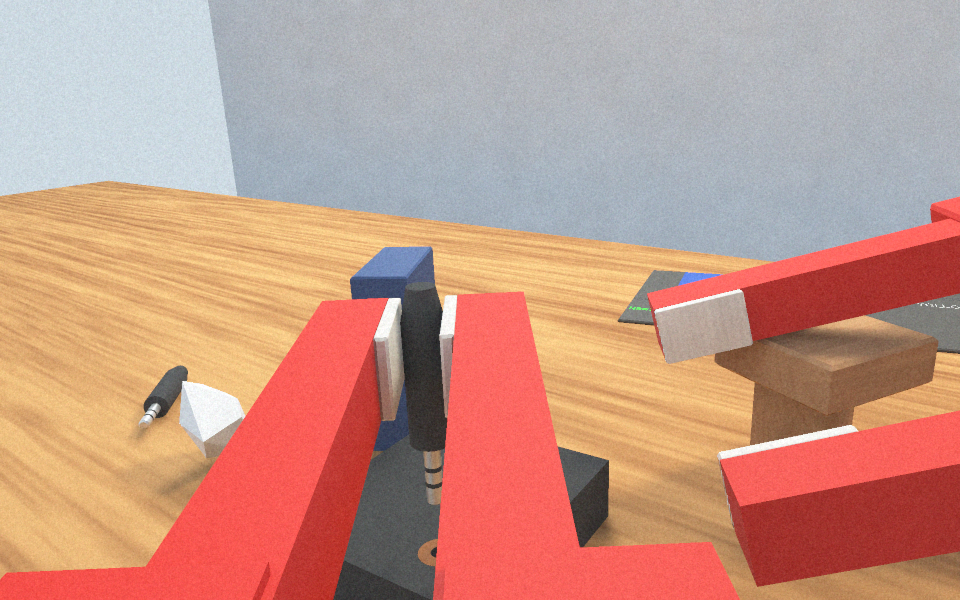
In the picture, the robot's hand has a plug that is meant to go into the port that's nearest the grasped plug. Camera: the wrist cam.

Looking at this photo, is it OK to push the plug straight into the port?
Yes. It's lined up and straight, so push it straight in.
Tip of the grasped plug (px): (435, 501)
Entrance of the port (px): (439, 552)
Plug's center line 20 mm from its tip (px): (429, 413)
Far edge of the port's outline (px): (438, 546)
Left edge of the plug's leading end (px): (429, 502)
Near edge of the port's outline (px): (439, 557)
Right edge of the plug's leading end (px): (441, 501)
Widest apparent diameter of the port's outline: 18 px
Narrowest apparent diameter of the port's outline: 11 px
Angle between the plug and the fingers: 90°
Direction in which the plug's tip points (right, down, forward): [0.04, 0.95, 0.30]
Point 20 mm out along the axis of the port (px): (433, 468)
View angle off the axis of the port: 53°
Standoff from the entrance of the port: 12 mm
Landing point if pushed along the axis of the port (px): (439, 552)
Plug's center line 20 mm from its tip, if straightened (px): (428, 413)
